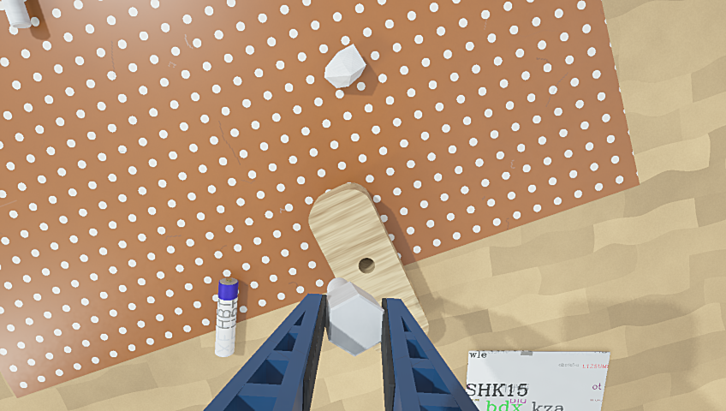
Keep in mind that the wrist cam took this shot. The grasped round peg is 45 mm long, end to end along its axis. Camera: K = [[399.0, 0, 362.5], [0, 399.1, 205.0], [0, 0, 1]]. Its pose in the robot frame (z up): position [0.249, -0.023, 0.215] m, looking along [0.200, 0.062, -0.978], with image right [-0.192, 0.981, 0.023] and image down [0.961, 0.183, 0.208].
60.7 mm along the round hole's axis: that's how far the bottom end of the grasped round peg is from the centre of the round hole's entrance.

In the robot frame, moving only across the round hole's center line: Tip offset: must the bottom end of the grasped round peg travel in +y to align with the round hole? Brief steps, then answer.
Move right ≈ 11.9 mm, along [-0.20, 0.98, 0.00]
Move away from the camera ≈ 14.4 mm, along [0.98, 0.20, 0.00]
y: 11.9 × 0.98 + 14.4 × 0.2 = 14.5 mm
Final answer: Yes
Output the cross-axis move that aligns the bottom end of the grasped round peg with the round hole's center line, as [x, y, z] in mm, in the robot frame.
[11.8, 14.5, 0.0]
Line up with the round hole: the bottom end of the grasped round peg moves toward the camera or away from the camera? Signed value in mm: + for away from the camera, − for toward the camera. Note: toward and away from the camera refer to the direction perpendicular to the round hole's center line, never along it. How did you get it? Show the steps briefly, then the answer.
Tip at (338, 288), round hole at (366, 265)
Gap along the axis ≈ 60.7 mm
Pushed straight in, it lands at (343, 239)
Its miss has a component of 27.0 px toward the camera
Scale that way ≈ 1.88 px/mm
Offset = 27.0 / 1.88 = 14.4 mm
Final answer: 14.4
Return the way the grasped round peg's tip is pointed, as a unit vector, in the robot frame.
[0.23, -0.10, -0.97]
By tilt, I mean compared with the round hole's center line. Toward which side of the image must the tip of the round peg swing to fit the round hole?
Right
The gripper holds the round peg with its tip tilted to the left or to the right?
The tip is tilted to the left.
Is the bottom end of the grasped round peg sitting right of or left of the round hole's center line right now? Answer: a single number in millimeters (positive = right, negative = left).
-11.9
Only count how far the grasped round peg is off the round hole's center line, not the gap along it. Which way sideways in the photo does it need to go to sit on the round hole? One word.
right
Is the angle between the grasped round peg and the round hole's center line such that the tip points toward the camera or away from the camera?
Away
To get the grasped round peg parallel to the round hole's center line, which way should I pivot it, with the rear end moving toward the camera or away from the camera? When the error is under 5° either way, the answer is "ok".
Away
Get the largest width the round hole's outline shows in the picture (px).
17 px
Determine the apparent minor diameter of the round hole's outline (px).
16 px
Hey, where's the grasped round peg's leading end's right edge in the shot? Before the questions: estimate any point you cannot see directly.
(348, 288)
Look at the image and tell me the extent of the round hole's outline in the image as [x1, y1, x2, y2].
[358, 257, 375, 273]
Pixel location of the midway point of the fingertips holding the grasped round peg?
(353, 310)
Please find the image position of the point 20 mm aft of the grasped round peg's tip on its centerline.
(345, 301)
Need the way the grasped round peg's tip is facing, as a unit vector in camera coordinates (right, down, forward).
[-0.16, 0.00, 0.99]
